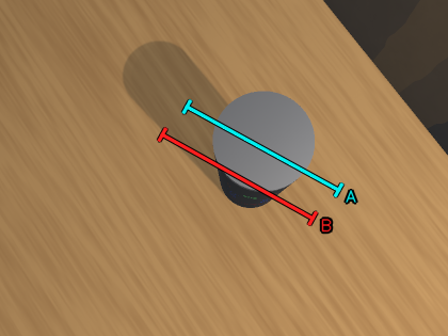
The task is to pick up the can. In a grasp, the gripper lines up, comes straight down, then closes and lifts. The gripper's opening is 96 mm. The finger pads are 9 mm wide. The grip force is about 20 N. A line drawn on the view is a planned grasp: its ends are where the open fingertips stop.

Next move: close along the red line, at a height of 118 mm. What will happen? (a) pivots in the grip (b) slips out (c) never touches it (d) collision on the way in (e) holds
b
